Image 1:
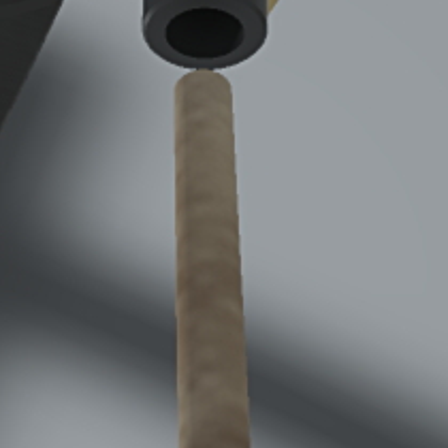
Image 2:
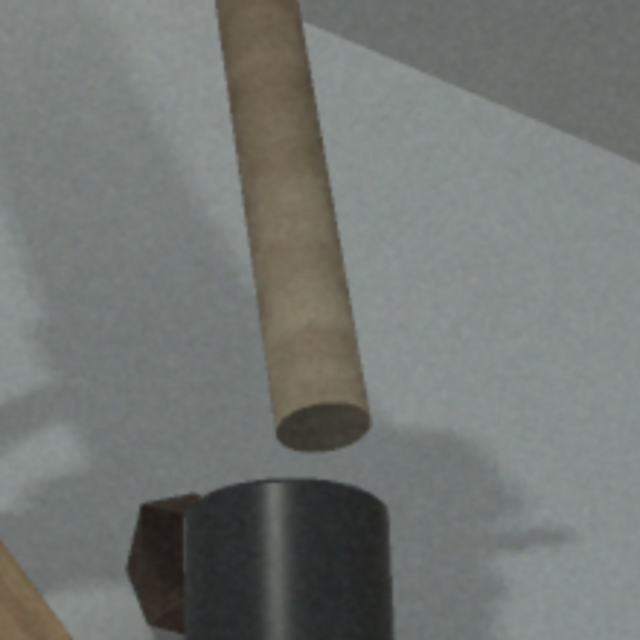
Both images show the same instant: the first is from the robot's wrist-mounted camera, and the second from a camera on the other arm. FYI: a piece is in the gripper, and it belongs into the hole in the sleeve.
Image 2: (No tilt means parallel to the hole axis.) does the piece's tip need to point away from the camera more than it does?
yes
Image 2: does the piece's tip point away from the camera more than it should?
no
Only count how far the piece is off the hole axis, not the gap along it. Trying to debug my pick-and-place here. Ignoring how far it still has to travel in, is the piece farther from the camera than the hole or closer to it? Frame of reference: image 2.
Closer
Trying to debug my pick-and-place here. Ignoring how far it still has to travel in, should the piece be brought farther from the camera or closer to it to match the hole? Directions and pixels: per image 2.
Farther
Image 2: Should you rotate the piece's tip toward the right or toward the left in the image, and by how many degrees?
Toward the left, 6°
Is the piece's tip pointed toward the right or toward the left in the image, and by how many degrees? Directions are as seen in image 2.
Toward the right, 6°
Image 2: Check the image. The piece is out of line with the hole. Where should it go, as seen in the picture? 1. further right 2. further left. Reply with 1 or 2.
2
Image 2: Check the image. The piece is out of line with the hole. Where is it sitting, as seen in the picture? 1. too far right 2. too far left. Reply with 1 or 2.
1
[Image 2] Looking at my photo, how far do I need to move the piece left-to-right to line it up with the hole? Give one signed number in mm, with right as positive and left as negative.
-2.7 mm
